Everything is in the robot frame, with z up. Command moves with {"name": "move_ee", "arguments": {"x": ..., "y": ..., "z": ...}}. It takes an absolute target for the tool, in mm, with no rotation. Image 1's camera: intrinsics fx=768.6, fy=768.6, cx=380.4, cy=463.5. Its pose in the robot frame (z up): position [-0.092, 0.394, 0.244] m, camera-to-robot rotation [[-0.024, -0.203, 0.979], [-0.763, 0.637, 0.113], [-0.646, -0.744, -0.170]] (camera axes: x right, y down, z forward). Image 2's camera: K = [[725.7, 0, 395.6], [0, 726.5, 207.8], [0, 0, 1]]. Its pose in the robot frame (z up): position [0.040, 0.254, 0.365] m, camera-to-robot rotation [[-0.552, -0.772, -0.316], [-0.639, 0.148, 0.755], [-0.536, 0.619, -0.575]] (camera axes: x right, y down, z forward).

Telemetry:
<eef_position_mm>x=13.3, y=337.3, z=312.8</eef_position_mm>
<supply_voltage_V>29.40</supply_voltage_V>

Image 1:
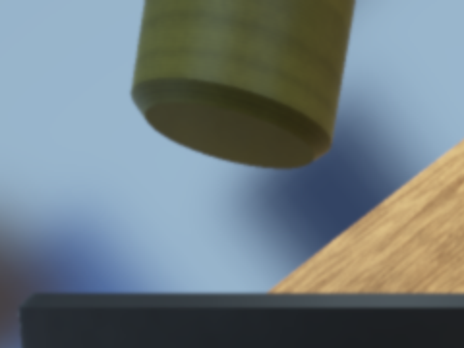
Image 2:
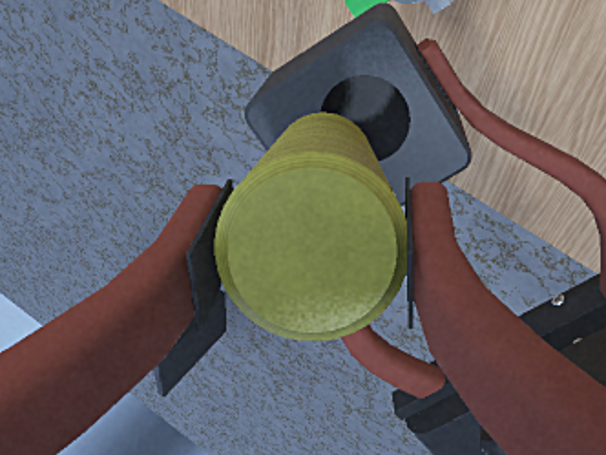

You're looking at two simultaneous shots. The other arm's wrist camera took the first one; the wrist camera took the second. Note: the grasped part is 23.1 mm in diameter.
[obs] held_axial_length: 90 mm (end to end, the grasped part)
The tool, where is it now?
x=13.3, y=337.3, z=312.8
